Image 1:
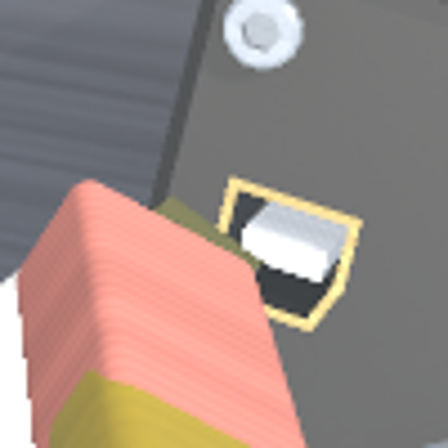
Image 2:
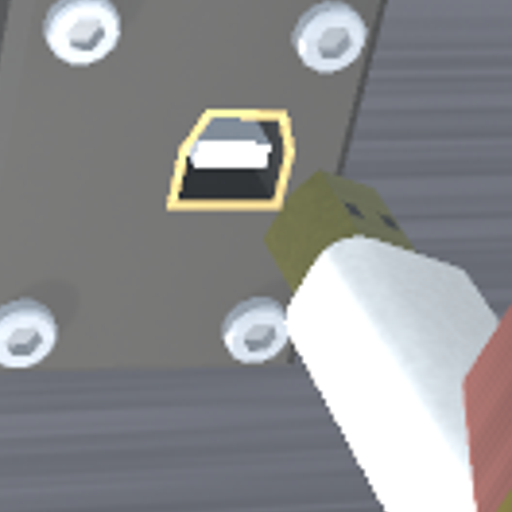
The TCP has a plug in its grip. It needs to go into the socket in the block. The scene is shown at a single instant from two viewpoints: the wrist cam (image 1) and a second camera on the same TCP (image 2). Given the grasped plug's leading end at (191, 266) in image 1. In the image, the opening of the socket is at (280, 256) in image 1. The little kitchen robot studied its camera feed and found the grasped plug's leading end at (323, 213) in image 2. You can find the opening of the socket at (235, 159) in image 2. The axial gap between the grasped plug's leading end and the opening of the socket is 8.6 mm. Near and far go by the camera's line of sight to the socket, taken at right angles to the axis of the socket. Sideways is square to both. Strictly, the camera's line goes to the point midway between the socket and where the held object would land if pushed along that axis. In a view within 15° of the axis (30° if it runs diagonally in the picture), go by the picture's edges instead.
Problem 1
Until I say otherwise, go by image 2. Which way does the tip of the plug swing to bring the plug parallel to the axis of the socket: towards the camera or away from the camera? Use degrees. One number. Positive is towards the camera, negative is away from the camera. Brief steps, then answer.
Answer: Tip at (323, 213)
20 mm back along its center line: (416, 364)
If it were straight, that would be at (416, 364)
The difference has a component of 0.0 px towards the camera
At about 10.07 px/mm, that's 0.0 / 10.07 = 0.0 mm
Its rear end leans asin(0.0 / 20) = 0° that way
Final answer: 0
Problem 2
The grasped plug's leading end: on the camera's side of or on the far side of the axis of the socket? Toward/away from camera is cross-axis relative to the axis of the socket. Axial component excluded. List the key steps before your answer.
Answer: Image 2: tip at (323, 213), socket at (235, 159)
Image 1: tip at (191, 266), socket at (280, 256)
Let g be the gap along the axis, d the offset away from image 2's camera, and s the offset to the right in image 2
s ≈ 4.0 mm
In image 2 it looks 7.3 mm out along the axis: 0.61 g + 0.79 d - 0.01 s = 7.3
In image 1 it looks -4.3 mm across the axis (right is positive): -0.89 d - 0.46 s = -4.3
Solving: g = 8.5 mm, d = 2.8 mm
Final answer: Far side
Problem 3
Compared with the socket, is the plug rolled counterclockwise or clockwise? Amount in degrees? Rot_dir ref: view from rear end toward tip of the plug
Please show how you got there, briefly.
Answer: Across its tip, its midline runs from (301, 250) to (346, 177)
Matched to the socket, that would run from (314, 252) to (333, 175)
So it's rolled about 18° clockwise
Final answer: Clockwise, 18°
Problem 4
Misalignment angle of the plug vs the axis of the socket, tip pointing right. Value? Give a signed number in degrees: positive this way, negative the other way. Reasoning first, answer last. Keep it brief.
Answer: Tip at (323, 213)
20 mm back along its center line: (416, 364)
If it were straight, that would be at (416, 364)
The difference has a component of 0.0 px left
At about 13.69 px/mm, that's 0.0 / 13.69 = 0.0 mm
Its rear end leans asin(0.0 / 20) = 0° that way
Final answer: 0
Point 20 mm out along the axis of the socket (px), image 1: (220, 326)
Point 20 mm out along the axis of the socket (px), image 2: (316, 300)
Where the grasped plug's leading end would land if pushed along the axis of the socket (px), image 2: (289, 157)
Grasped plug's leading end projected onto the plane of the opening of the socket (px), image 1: (218, 239)
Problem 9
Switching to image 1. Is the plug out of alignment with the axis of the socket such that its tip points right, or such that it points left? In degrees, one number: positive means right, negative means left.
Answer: 0
